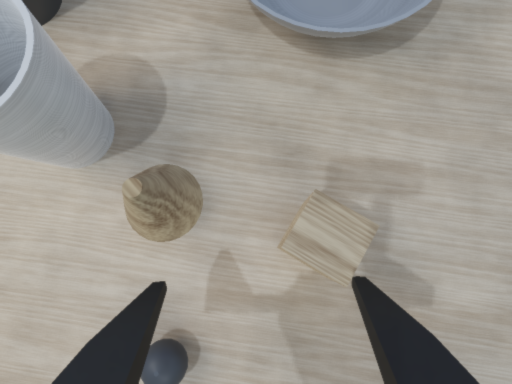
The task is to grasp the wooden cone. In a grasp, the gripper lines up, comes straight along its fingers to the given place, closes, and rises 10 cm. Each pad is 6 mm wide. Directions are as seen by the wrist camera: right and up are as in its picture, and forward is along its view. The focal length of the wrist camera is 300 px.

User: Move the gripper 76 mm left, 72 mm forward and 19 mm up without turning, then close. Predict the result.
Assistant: It slips out as the fingers close.

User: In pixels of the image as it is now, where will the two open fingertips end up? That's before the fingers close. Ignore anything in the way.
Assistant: (94, 229) and (219, 226)

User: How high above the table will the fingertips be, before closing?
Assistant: 9 mm

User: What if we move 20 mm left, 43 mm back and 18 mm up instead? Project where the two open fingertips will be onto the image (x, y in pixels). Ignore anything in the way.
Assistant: (77, 272) and (334, 266)

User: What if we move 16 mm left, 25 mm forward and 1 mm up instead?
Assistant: (152, 270) and (311, 266)

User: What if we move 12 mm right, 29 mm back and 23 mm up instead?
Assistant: (174, 250) and (404, 244)

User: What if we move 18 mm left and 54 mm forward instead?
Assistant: (164, 260) and (301, 256)

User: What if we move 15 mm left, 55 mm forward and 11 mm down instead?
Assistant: (167, 275) and (304, 272)

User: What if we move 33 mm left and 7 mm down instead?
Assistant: (102, 297) and (287, 292)

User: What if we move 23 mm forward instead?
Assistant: (178, 272) and (339, 268)
